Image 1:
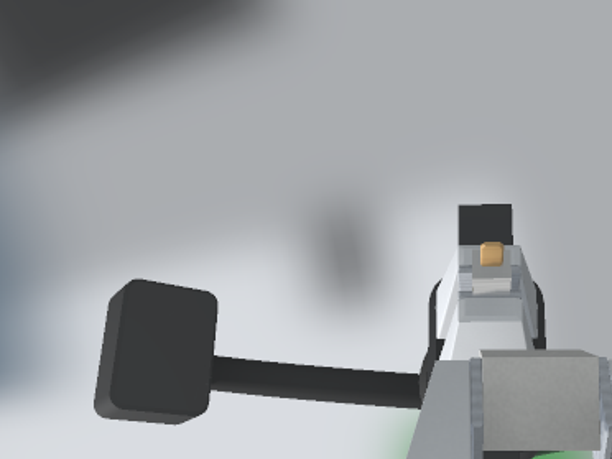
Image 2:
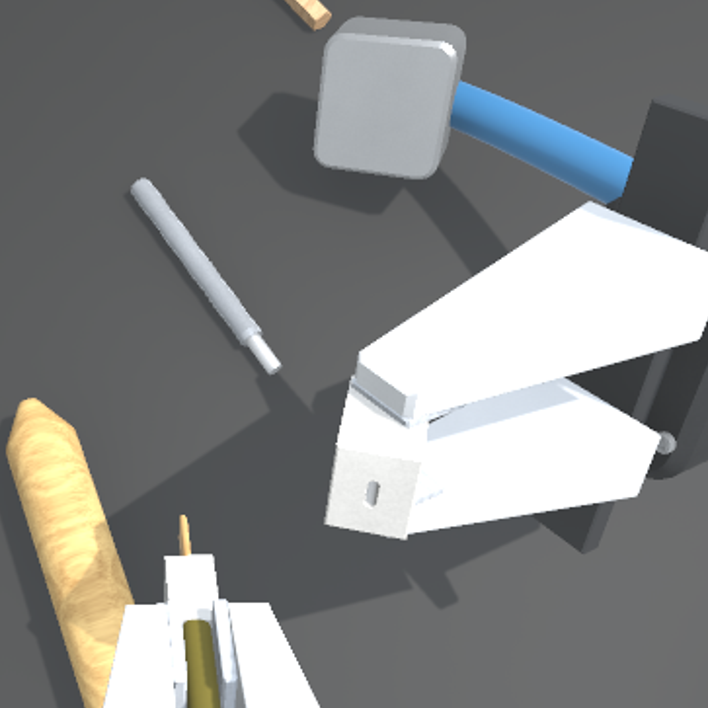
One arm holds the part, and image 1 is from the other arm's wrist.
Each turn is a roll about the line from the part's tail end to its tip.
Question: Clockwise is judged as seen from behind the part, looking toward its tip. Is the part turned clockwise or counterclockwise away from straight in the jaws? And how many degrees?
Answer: 0.0°

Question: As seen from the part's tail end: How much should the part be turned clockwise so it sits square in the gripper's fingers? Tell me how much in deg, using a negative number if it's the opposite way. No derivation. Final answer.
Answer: 0.0

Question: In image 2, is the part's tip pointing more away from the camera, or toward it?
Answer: Away

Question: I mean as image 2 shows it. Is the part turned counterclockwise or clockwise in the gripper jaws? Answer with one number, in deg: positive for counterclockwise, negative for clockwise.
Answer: 0.0
